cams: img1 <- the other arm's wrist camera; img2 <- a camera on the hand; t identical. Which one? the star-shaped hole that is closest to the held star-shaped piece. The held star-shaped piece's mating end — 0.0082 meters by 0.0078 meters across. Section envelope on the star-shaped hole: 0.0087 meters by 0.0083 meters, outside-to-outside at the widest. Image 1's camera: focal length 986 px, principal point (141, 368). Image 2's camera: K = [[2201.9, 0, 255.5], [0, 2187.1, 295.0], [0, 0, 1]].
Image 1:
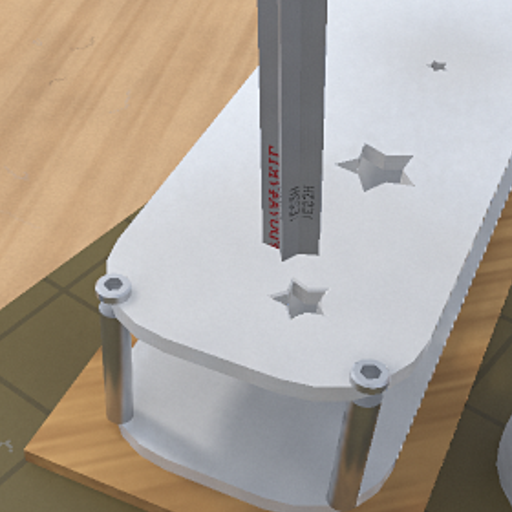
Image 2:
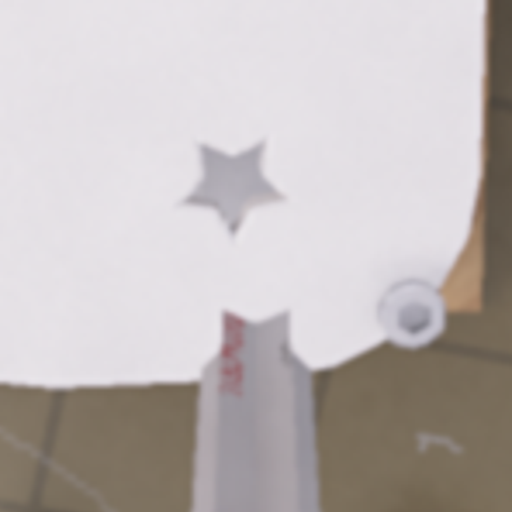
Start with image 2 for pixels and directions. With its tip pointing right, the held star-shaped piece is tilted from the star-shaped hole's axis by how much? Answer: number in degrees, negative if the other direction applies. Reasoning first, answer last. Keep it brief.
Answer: Tip at (255, 351)
20 mm back along its center line: (255, 461)
If it were straight, that would be at (285, 460)
The difference has a component of 28.5 px left
At about 14.92 px/mm, that's 28.5 / 14.92 = 1.9 mm
Its back end leans asin(1.9 / 20) = 5° that way, so its tip points right
=> 5
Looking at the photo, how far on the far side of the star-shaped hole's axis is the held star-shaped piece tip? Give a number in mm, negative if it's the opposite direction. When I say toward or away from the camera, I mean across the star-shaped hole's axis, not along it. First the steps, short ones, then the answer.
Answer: Image 2: tip at (255, 351), star-shaped hole at (234, 186)
Image 1: tip at (294, 243), star-shaped hole at (301, 299)
Let g be the gap along the axis, d the offset away from image 2's camera, and s the offset to the right in image 2
s ≈ -1.9 mm
In image 2 it looks 12.5 mm out along the axis: 0.31 g + 0.95 d + 0.02 s = 12.5
In image 1 it looks 7.5 mm out along the axis: 0.73 g - 0.68 d - 0.01 s = 7.5
Solving: g = 17.3 mm, d = 7.6 mm
=> 7.6
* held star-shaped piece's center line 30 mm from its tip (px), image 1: (295, 39)
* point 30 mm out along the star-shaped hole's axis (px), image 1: (324, 135)
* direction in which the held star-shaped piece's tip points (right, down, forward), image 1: [0.10, 0.70, 0.70]
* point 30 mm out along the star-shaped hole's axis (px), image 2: (273, 314)
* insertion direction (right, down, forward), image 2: [-0.10, -0.34, 0.93]
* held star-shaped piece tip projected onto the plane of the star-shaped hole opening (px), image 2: (235, 276)
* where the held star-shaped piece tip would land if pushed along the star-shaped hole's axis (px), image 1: (283, 331)
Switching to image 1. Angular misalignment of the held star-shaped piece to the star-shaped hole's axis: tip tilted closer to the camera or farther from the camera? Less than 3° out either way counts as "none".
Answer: none
